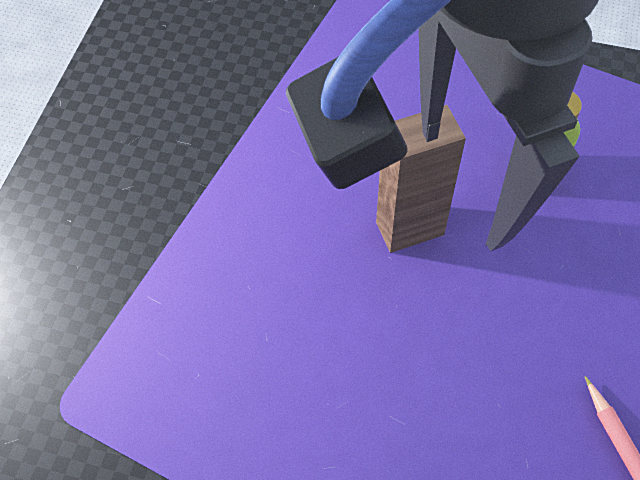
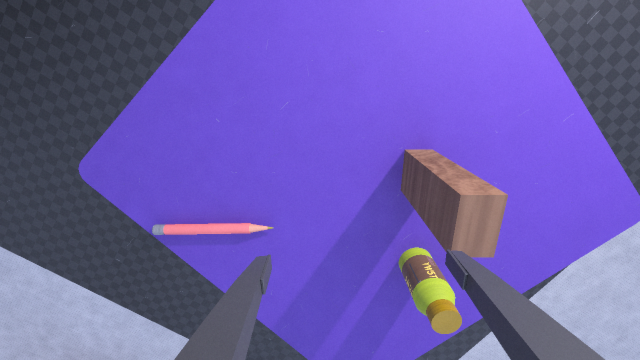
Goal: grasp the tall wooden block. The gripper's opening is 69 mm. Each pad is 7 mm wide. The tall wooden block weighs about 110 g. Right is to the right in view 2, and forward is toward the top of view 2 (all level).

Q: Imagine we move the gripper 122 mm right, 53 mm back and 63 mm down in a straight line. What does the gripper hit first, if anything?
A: Nothing
